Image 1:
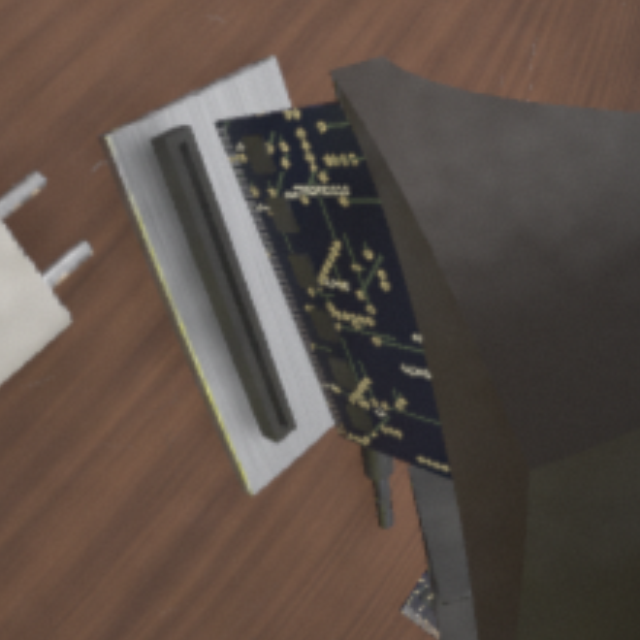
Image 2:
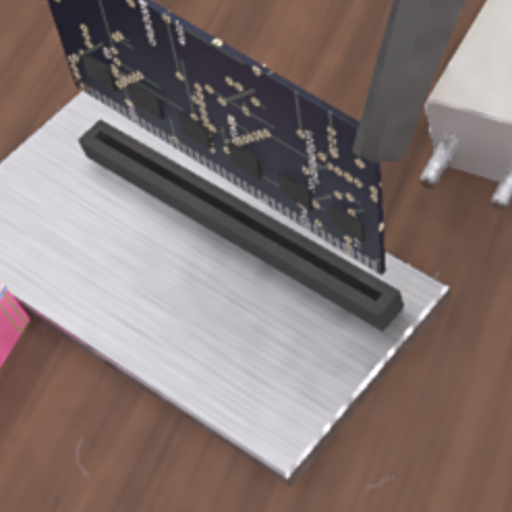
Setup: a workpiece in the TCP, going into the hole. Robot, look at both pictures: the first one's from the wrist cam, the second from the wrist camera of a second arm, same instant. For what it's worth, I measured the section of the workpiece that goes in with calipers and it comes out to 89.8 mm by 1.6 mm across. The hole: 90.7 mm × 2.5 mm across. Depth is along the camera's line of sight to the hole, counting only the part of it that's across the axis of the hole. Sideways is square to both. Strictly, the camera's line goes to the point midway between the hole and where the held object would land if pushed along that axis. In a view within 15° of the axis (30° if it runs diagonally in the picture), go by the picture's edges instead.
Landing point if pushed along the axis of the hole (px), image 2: (245, 224)
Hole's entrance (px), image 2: (231, 211)
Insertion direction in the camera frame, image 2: [0.03, 0.54, 0.84]
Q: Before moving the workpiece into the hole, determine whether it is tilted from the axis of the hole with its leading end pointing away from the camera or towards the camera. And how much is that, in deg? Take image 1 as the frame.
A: 7° away
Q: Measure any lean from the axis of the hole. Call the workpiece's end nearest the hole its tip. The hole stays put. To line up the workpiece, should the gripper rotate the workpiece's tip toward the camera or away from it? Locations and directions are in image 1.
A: Rotate the tip 7° toward the camera.
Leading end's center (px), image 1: (285, 294)
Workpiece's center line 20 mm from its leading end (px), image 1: (342, 306)
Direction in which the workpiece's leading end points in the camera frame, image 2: [-0.09, 0.55, 0.83]
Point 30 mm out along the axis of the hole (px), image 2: (197, 130)
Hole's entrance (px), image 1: (239, 302)
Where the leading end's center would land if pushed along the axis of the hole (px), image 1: (236, 282)
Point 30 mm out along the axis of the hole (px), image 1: (323, 324)
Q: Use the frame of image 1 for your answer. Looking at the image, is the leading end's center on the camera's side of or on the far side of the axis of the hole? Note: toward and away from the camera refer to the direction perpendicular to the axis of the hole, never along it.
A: Camera's side
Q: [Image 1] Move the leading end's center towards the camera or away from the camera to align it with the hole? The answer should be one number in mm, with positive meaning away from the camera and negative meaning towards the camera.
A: 3
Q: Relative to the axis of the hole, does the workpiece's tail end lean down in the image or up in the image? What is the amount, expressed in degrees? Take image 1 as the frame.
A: 0°
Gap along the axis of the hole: 19 mm
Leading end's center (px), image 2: (225, 176)
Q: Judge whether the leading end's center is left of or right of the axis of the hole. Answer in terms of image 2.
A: Right
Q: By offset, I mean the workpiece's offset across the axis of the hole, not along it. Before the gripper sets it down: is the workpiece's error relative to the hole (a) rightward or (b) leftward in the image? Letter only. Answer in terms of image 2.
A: a
